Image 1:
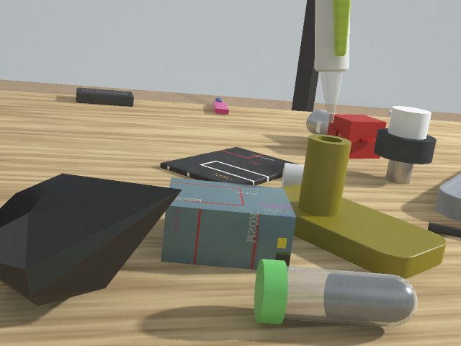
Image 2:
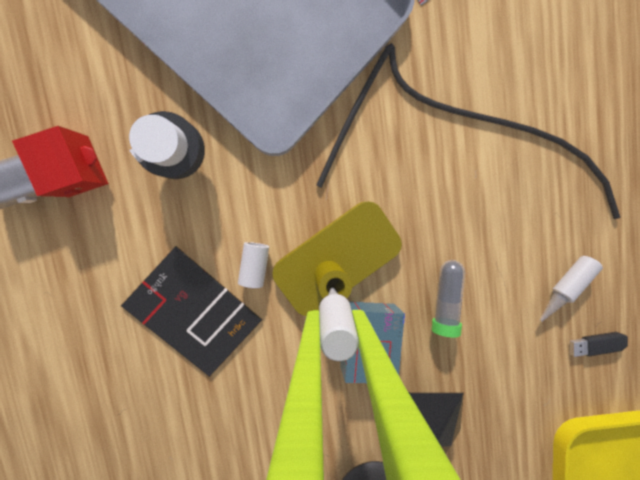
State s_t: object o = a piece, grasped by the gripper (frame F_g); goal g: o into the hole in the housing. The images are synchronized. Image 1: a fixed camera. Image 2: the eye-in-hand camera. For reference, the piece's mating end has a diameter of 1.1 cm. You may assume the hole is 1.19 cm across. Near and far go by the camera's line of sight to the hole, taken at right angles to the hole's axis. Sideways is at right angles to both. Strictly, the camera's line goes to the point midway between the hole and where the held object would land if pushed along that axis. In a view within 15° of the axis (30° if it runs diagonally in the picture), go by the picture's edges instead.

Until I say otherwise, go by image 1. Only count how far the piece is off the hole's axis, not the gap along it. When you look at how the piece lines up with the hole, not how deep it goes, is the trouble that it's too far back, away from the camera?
Yes

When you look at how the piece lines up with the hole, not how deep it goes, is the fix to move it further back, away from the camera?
No

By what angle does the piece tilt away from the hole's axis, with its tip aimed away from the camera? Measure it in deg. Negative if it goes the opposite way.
-1.9

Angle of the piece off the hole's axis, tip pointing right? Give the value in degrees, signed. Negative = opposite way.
8.2

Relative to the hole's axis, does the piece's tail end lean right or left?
left

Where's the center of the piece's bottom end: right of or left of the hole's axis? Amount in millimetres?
0.9 mm left

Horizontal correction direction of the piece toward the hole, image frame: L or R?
R

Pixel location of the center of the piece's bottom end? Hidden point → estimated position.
(330, 123)

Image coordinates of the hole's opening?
(330, 139)

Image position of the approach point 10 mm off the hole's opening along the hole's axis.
(333, 119)

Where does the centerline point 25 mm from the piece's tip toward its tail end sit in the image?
(331, 70)

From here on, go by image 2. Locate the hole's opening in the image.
(335, 286)

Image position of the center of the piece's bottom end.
(332, 290)

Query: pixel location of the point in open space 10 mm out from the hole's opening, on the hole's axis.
(337, 291)

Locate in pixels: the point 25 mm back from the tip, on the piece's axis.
(334, 308)

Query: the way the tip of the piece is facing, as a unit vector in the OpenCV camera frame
[-0.01, -0.23, 0.97]

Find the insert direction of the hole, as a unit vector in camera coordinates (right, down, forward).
[-0.09, -0.10, 0.99]

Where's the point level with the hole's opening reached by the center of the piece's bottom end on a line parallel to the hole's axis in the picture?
(330, 287)

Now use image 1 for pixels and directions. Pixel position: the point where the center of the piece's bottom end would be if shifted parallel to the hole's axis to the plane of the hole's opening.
(328, 137)

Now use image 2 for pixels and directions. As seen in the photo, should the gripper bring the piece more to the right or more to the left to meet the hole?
It should bring it more to the right.

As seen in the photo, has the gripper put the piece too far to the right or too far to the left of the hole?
It has put it too far to the left.
